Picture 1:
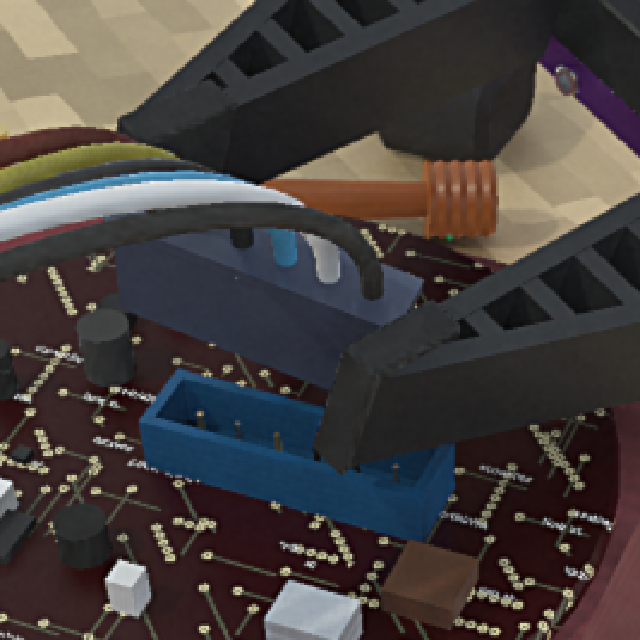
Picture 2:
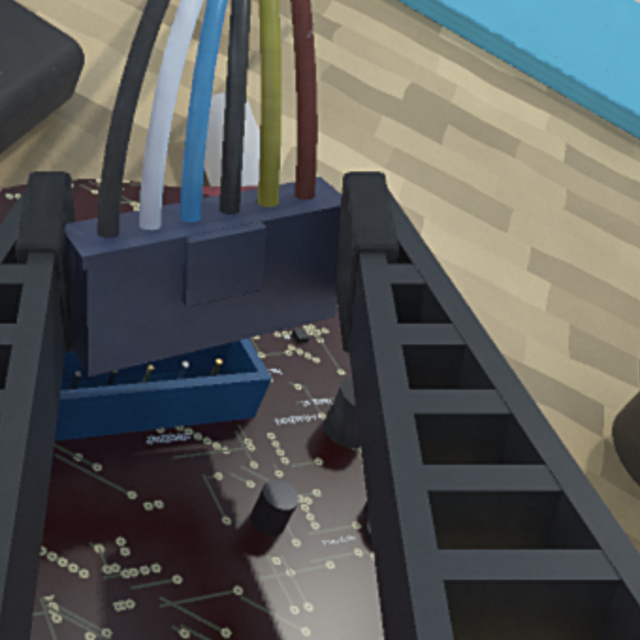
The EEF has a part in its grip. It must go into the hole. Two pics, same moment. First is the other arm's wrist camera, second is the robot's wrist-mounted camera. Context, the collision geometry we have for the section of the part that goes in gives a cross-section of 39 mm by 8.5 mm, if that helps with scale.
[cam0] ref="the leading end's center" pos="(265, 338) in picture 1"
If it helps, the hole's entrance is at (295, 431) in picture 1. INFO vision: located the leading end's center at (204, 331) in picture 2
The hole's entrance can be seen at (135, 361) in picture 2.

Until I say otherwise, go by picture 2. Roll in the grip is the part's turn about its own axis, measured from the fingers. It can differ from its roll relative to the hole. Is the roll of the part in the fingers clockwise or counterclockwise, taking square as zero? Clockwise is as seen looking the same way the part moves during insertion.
counterclockwise
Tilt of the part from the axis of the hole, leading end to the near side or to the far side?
near side
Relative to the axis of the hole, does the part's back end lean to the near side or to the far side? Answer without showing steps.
far side
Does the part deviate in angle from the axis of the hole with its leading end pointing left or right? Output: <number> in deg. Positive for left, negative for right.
-16
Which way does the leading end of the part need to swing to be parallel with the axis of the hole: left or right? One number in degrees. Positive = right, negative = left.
-16
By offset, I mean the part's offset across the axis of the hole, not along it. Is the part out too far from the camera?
No
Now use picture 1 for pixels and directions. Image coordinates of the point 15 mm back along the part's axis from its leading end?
(264, 270)
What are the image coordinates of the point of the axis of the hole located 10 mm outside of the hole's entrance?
(289, 376)
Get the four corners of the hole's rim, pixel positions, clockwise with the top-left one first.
(182, 378), (438, 446), (414, 487), (154, 416)
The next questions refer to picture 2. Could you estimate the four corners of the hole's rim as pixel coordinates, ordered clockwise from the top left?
(3, 350), (236, 333), (258, 371), (19, 394)
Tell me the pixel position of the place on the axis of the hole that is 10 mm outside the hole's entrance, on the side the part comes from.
(153, 312)
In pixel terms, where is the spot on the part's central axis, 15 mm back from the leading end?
(208, 241)
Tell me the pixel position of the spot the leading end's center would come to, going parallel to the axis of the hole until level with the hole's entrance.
(184, 383)
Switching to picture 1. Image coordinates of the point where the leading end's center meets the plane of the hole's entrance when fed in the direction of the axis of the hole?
(272, 397)
